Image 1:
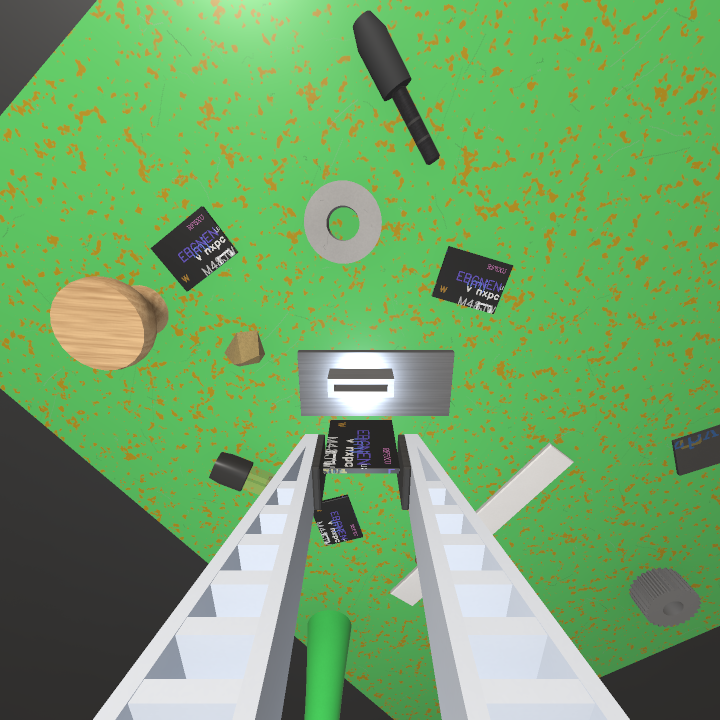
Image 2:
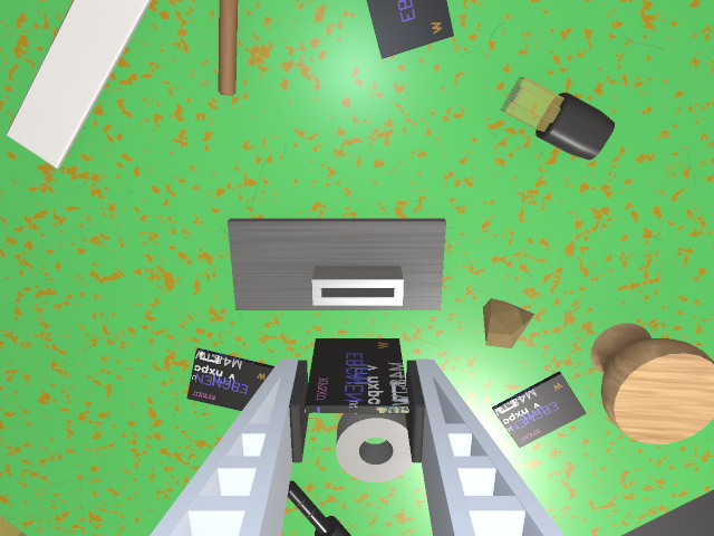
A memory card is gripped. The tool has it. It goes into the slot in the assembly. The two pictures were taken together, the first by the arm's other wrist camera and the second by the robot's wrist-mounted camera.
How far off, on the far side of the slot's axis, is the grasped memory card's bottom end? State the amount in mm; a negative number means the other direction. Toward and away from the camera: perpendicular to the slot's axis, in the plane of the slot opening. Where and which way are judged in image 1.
-0.2

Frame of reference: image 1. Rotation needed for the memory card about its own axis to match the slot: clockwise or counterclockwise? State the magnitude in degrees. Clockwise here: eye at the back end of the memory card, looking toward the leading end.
0 deg
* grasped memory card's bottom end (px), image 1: (361, 421)
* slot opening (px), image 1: (360, 388)
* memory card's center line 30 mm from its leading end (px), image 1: (361, 467)
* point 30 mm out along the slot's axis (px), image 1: (360, 417)
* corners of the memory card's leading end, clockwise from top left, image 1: (330, 419), (391, 419), (391, 424), (330, 424)
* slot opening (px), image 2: (357, 292)
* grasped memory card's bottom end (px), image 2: (357, 341)
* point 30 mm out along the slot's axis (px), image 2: (357, 334)
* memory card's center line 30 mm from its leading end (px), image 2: (356, 404)
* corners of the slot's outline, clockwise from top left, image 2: (321, 288), (394, 288), (393, 297), (321, 297)
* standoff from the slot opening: 33.8 mm
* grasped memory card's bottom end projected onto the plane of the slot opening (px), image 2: (357, 293)
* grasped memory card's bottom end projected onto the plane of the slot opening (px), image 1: (361, 387)

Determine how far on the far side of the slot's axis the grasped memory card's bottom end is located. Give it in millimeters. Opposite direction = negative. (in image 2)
+0.2

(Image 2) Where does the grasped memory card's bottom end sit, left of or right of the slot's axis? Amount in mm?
left, 0.2 mm

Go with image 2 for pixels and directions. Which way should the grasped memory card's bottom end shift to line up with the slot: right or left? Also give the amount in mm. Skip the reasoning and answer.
right, 0.2 mm
